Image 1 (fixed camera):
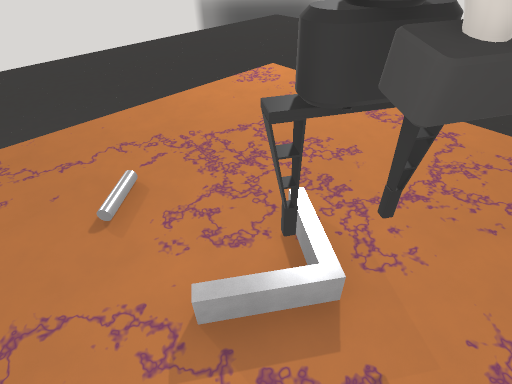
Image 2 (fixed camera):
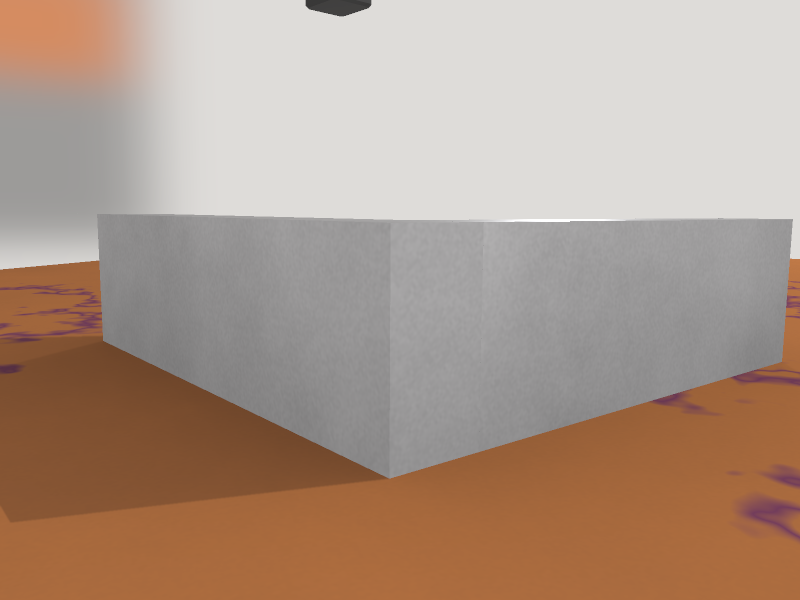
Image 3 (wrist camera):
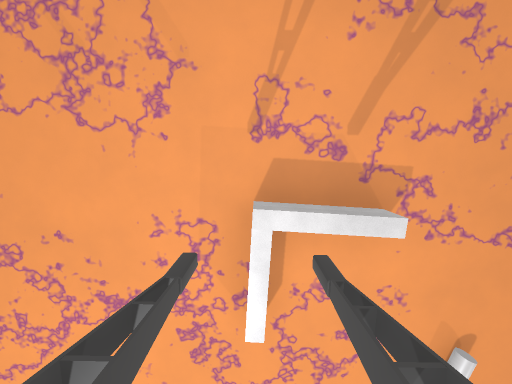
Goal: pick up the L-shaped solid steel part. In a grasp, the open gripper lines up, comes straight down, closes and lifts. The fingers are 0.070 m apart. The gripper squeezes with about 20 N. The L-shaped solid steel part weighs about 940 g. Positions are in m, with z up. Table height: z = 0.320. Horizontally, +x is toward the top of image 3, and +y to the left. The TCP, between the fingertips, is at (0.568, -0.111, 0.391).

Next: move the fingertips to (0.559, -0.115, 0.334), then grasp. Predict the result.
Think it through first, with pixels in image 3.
Open fingertips: (220, 239) and (298, 240)
Their height above the table: 0.014 m
Way in: clear.
The fingers overlap it by 0.019 m from their tips.
Width at the pads: 0.016 m
Once gripped, the pads press on it head-on.
Weight: about 940 g
Center of mass: (292, 245), 0.029 m horizontally from the middle of where it's gripped
The pads can hold that.
Answer: It's held firmly, and lifts cleanly.

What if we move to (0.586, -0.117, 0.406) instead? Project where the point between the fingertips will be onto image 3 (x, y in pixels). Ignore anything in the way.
(266, 242)

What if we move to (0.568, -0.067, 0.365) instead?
(194, 243)
